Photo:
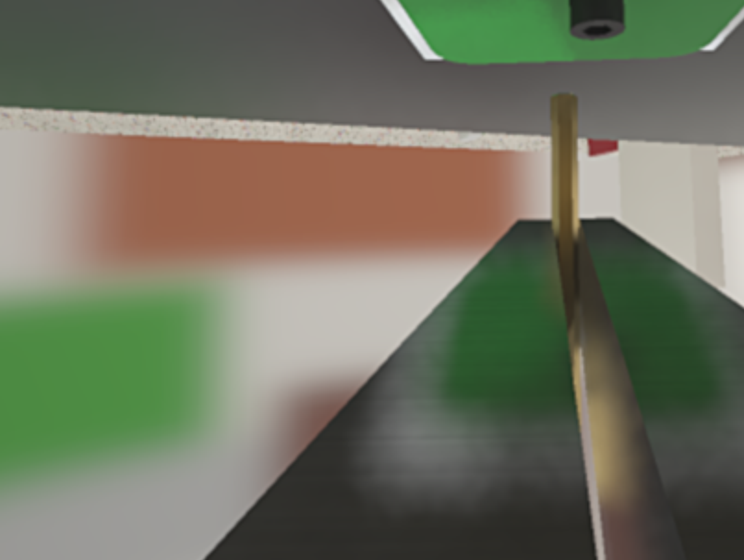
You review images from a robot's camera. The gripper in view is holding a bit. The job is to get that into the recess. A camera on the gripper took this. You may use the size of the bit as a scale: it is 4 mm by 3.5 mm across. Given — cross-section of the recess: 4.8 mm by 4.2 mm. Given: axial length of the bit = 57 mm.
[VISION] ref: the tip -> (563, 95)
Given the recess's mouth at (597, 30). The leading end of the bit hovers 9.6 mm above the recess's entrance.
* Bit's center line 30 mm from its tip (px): (566, 300)
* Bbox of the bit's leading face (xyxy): [551, 92, 576, 97]
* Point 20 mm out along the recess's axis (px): (602, 164)
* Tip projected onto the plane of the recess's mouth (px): (562, 32)
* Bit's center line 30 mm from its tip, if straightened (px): (570, 301)
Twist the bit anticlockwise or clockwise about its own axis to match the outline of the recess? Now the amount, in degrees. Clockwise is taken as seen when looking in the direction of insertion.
Hard to tell from this view: somewhere between 20 degrees clockwise and 13 degrees anticlockwise. A closer look or another angle would help.
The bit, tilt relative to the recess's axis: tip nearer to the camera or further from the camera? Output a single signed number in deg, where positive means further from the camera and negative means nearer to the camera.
-2
